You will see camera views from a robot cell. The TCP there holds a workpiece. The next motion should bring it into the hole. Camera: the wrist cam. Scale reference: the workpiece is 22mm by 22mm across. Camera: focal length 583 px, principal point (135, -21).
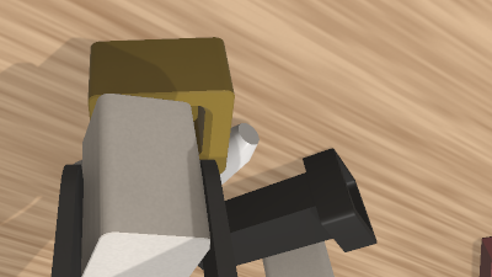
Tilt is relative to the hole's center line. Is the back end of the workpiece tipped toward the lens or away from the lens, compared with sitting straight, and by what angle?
Away from the lens, 2°
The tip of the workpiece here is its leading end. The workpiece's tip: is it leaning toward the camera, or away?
toward
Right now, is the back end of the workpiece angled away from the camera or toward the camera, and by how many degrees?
Away from the camera, 2 degrees
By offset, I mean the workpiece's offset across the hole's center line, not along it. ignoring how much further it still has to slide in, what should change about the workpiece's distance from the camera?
make it farther
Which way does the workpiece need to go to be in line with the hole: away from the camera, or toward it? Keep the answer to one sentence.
It needs to go away from the camera.
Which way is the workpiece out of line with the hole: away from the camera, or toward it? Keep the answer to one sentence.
It is out of line toward the camera.
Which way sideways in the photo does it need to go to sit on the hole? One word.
right
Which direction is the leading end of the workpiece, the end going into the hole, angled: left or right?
left
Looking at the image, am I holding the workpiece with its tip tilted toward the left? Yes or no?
Yes
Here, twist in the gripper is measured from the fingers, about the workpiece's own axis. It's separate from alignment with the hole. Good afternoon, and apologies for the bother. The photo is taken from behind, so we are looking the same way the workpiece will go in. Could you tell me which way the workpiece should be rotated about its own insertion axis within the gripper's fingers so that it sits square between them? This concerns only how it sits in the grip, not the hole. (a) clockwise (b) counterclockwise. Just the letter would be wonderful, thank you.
b
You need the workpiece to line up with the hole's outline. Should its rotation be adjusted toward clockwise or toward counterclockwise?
It should be adjusted toward counterclockwise.
